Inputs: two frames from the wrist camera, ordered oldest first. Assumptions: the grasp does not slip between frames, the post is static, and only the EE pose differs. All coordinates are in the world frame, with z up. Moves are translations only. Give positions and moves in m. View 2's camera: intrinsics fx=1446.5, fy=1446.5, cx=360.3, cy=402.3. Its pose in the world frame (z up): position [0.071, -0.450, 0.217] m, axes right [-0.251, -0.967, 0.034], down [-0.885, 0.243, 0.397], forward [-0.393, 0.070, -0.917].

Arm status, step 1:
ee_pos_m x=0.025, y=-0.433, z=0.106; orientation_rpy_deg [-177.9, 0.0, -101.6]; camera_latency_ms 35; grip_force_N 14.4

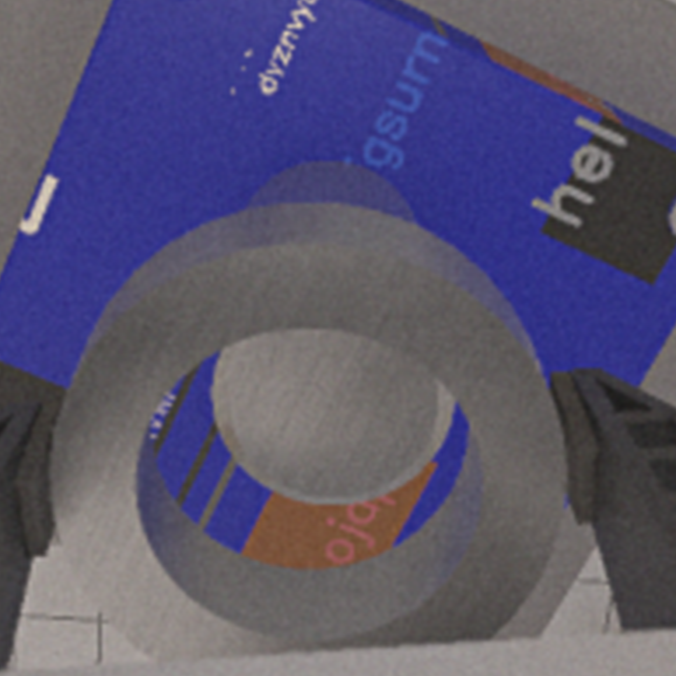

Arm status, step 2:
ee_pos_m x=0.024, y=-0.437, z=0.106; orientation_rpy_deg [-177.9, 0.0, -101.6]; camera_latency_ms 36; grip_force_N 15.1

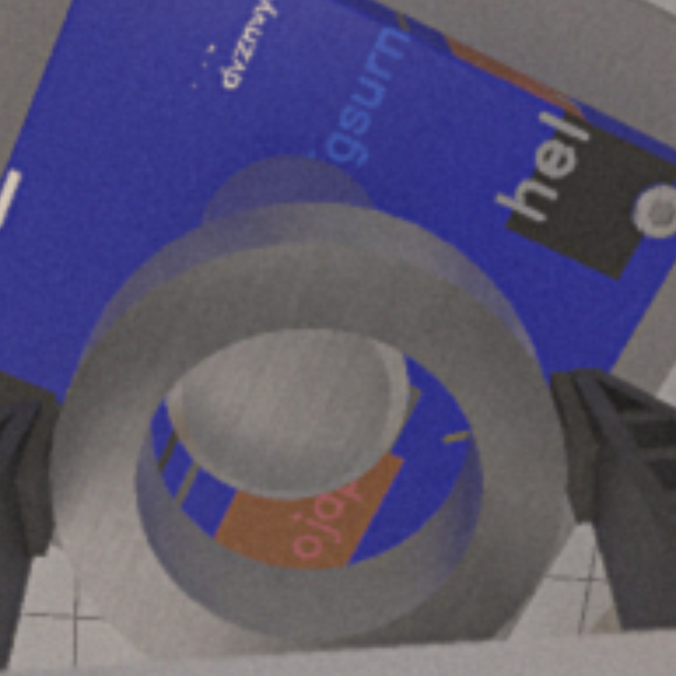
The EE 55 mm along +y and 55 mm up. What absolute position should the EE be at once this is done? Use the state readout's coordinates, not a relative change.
x=0.024, y=-0.382, z=0.161

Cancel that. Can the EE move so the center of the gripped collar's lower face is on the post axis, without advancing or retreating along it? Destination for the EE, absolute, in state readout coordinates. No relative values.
x=0.025, y=-0.435, z=0.106
